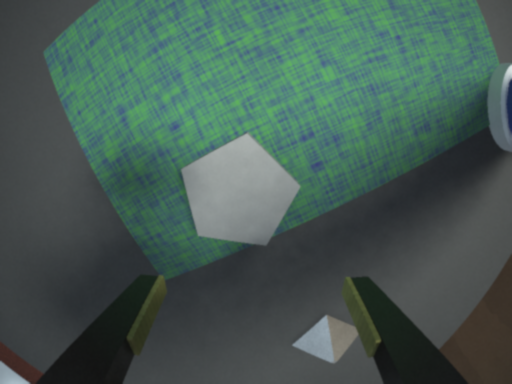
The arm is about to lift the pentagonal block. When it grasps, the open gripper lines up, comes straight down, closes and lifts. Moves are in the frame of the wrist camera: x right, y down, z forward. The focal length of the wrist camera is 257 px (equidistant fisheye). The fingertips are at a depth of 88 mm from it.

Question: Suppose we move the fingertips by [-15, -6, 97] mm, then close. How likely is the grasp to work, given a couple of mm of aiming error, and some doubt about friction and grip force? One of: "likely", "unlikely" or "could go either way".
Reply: likely

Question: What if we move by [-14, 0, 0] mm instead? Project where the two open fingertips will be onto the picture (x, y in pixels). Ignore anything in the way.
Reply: [132, 279] and [305, 287]

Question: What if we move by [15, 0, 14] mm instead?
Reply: [212, 273] and [364, 270]
